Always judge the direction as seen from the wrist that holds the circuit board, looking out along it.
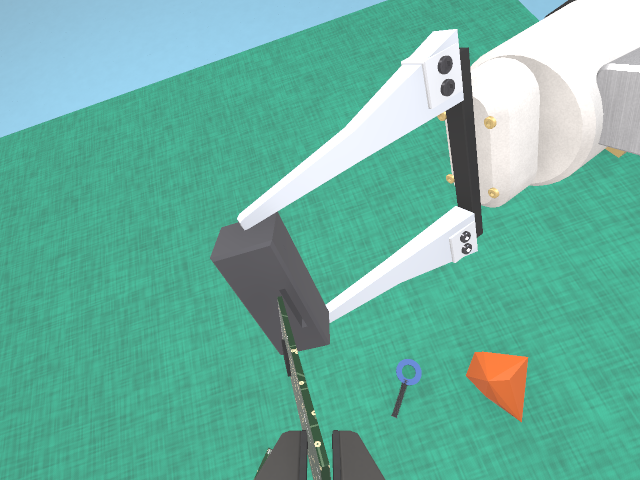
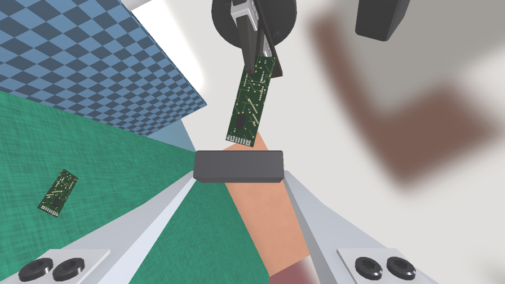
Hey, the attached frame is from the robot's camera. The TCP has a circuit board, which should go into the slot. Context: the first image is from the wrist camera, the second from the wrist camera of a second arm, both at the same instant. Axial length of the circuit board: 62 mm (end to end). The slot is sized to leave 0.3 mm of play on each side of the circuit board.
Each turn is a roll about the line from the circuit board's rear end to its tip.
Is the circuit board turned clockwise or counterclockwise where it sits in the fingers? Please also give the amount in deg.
counterclockwise, 5°
